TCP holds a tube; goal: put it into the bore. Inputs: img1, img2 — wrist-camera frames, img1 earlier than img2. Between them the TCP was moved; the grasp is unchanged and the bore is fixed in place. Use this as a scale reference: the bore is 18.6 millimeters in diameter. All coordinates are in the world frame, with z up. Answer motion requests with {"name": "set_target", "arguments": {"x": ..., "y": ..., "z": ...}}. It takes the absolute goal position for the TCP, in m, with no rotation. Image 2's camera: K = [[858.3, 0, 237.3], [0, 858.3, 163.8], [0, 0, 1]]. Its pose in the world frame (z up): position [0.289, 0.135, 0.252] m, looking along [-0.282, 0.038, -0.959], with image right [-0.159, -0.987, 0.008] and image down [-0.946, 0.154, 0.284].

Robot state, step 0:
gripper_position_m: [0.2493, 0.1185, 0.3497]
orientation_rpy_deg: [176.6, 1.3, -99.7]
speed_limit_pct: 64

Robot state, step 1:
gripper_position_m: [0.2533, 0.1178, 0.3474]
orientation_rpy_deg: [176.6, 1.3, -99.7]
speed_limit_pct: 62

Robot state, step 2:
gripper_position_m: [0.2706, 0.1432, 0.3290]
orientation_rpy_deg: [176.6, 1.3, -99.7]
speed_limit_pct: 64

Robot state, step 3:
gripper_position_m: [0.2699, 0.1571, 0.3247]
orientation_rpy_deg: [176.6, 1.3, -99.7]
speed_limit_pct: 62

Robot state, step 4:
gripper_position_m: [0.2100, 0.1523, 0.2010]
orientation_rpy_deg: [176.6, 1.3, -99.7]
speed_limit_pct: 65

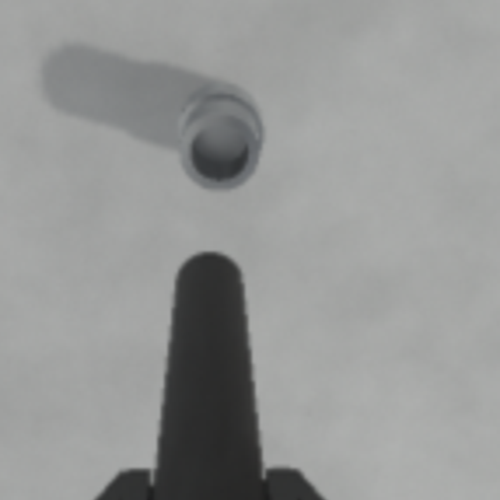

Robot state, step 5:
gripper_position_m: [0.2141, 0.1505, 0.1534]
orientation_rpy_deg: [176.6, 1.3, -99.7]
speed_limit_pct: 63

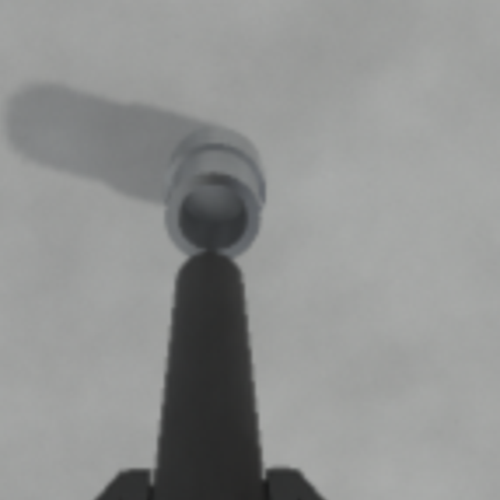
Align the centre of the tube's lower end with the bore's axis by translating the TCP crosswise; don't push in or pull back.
{"name": "set_target", "arguments": {"x": 0.2163, "y": 0.1501, "z": 0.1534}}
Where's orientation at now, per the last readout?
[176.6, 1.3, -99.7]
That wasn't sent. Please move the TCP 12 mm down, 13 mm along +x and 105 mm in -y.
{"name": "set_target", "arguments": {"x": 0.2271, "y": 0.0455, "z": 0.1414}}
